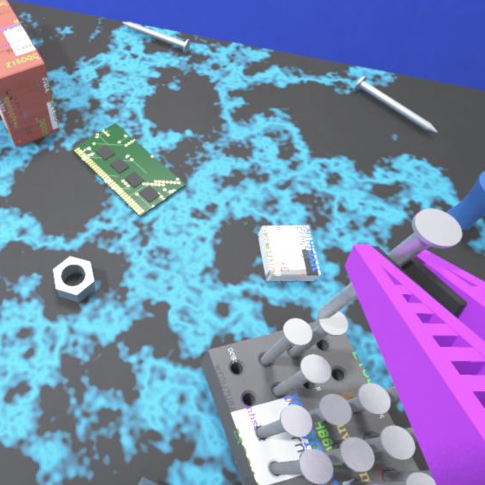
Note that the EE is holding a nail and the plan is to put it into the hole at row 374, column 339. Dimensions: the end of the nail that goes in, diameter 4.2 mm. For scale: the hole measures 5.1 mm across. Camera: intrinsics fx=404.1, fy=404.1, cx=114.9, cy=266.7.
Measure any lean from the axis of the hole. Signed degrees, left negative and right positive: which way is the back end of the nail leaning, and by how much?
+2.7°
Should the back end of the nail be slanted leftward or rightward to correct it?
It should be slanted leftward.
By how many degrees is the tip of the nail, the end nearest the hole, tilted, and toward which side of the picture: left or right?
2.7° to the left
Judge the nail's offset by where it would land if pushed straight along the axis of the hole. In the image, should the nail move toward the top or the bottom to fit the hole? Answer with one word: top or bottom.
bottom
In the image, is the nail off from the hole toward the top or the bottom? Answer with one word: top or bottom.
top
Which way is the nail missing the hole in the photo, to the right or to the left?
It's missing it to the left.
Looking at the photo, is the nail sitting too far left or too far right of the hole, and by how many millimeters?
Too far left, 21.8 mm
